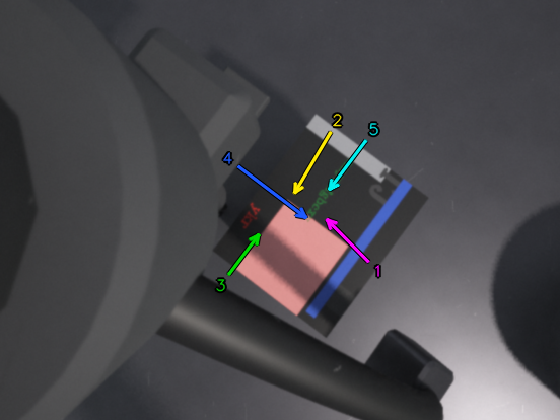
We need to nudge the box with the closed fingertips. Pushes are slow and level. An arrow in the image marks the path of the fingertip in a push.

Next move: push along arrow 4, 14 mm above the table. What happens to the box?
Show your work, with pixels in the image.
The push goes from (238, 166) to (305, 217).
In the image, it goes mostly right.
The center of mass is at (313, 221). Projected to the push's height, it's at (309, 220).
The push's line passes through the center of mass.
Pushing right, through the center of mass, slides it with almost no turn.
Answer: It slides along with almost no turn.
